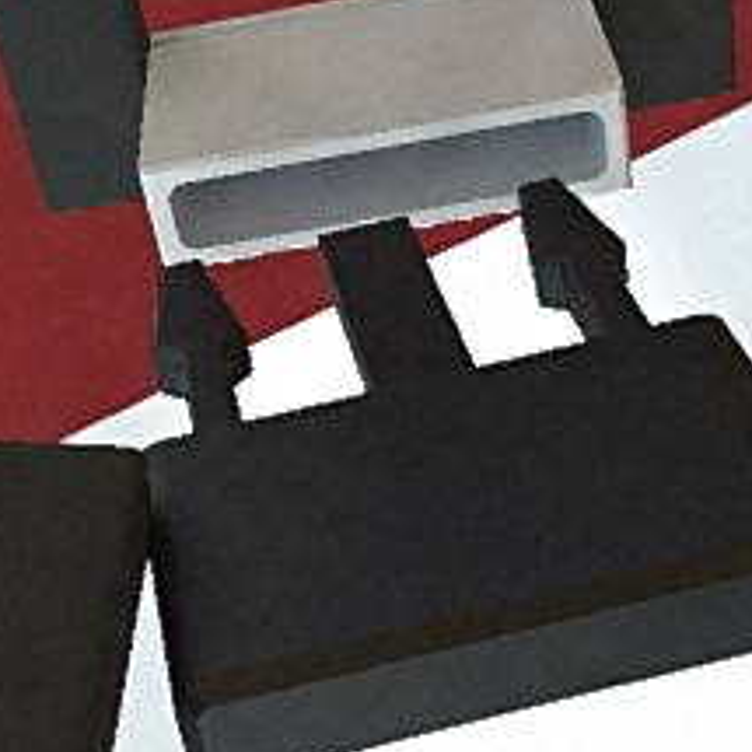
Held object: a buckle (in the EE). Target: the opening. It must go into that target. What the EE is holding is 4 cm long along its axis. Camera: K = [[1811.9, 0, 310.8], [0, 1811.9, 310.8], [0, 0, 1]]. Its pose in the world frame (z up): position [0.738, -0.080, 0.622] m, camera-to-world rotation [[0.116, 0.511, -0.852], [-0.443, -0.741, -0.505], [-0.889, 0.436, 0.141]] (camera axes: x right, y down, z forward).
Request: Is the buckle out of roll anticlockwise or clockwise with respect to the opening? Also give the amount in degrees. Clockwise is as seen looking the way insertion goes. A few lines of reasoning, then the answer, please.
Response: Across its leading end, its midline runs from [163, 294] to [563, 202]
Matched to the opening, that would run from [164, 299] to [562, 196]
So it's rolled about 2° clockwise
Answer: Clockwise, 2 deg

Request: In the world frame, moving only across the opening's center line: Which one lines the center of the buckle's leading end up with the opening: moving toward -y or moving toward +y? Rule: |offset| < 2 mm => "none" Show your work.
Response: Move to the right ≈ 2.1 mm, along [0.09, -0.33, -0.94]
Move further from the camera ≈ 2.3 mm, along [-0.03, -0.94, 0.33]
y: 2.1 × -0.33 + 2.3 × -0.94 = -2.9 mm
Answer: -y

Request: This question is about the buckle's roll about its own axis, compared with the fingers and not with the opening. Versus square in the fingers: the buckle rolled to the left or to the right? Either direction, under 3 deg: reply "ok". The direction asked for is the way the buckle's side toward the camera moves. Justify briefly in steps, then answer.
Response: Across its leading end, its midline runs from [163, 294] to [563, 202]
Square in the fingers, that would run from [159, 263] to [563, 232]
So it's rolled about 10° to the left
Answer: Left

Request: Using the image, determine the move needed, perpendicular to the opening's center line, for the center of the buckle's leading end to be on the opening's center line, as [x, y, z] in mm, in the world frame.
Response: [0.1, -2.8, -1.2]

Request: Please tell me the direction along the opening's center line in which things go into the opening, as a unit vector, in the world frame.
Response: [-1.00, 0.00, -0.09]

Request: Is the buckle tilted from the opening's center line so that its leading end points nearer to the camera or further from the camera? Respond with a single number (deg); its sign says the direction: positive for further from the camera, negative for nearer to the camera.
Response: 1

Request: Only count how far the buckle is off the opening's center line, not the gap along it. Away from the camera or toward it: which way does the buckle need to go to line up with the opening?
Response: away

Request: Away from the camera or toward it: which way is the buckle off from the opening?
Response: toward

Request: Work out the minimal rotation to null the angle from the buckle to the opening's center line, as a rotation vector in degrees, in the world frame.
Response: [0, -8, 2]

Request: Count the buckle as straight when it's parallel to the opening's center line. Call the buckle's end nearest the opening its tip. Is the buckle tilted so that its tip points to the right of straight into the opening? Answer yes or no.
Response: no

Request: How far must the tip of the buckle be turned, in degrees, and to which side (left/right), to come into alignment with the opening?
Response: 9 degrees, right
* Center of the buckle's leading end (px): [364, 247]
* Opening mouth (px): [388, 181]
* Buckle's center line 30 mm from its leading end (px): [484, 538]
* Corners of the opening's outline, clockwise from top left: [164, 186], [603, 107], [610, 177], [182, 252]
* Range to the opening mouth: 12.8 cm
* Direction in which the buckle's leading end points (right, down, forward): [-0.18, -0.52, 0.84]
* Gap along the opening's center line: 12.1 mm
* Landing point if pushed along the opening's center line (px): [355, 157]
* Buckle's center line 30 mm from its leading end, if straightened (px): [398, 557]
